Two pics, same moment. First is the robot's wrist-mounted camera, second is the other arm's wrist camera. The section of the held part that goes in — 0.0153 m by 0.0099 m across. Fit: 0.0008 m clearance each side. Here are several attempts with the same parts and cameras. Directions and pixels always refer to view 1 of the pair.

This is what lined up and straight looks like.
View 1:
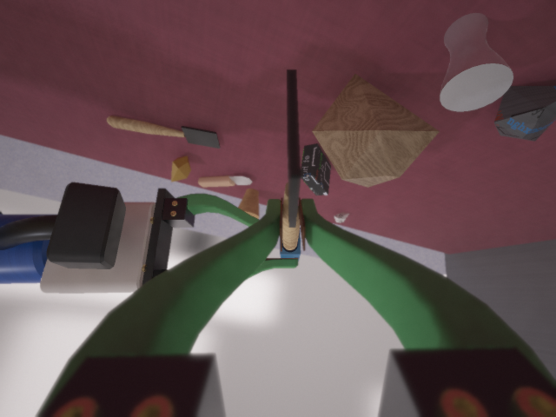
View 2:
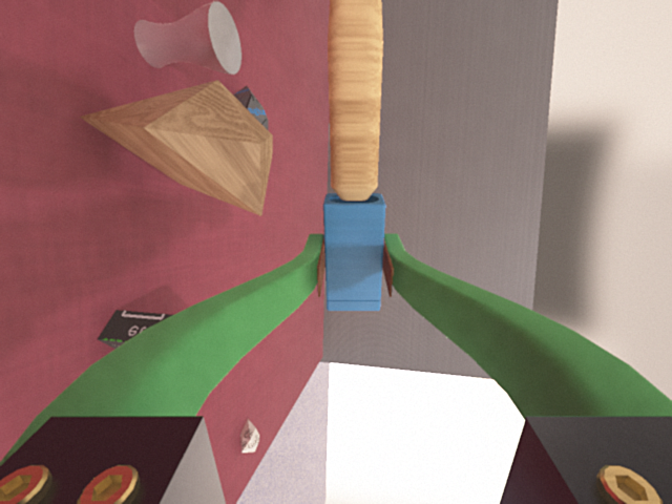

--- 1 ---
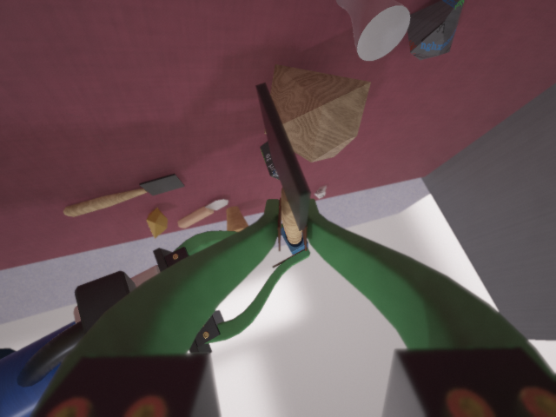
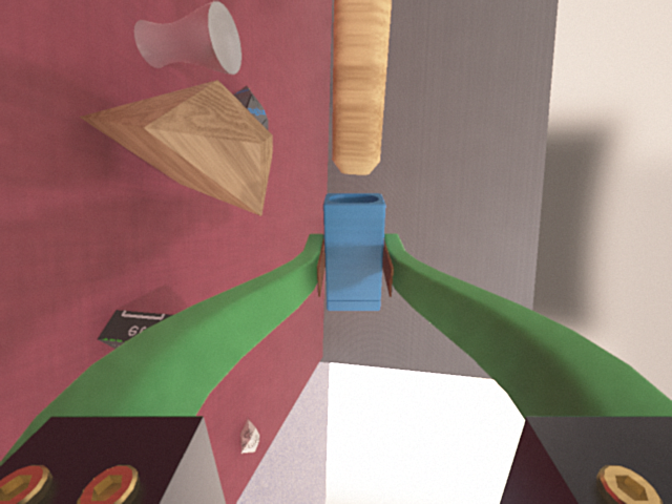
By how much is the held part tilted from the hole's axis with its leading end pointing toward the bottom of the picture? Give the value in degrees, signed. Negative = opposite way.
-1
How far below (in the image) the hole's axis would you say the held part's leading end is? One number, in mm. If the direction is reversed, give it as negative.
+0.3
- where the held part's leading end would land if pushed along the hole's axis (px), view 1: [293, 236]
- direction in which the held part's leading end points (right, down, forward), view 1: [0.04, 0.27, 0.96]

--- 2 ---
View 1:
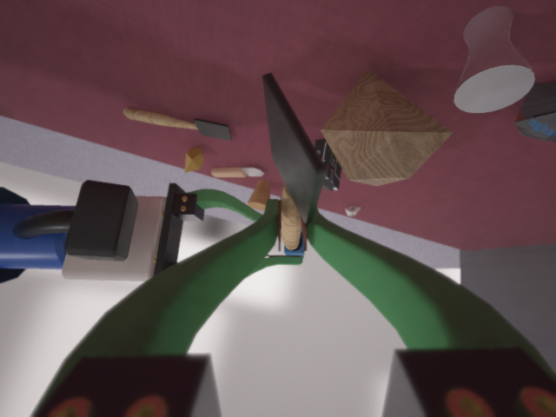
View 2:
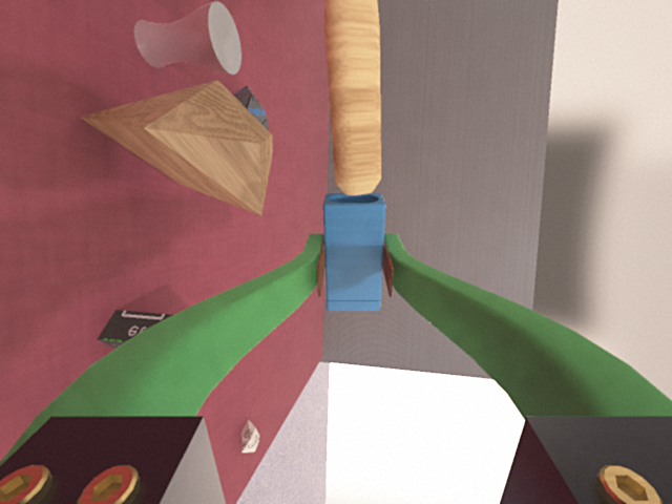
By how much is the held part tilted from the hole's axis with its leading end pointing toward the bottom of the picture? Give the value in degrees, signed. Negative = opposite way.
+3
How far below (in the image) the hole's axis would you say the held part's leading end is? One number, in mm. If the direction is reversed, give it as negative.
+1.4
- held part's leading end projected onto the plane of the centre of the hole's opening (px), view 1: [290, 241]
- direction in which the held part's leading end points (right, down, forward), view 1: [0.00, 0.33, 0.94]

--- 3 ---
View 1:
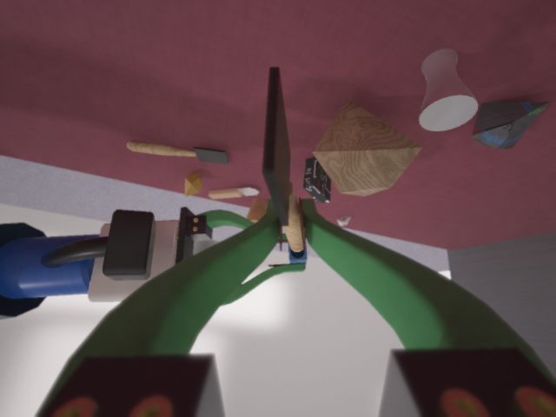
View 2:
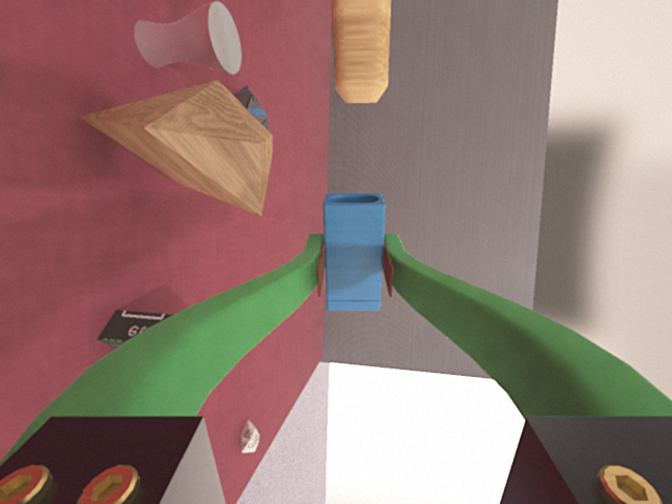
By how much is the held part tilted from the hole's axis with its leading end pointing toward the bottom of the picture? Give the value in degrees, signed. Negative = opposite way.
+1
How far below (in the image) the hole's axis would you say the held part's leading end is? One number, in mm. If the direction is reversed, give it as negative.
+1.8
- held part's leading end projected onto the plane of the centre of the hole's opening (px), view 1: [297, 250]
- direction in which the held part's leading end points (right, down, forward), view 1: [0.08, 0.35, 0.93]
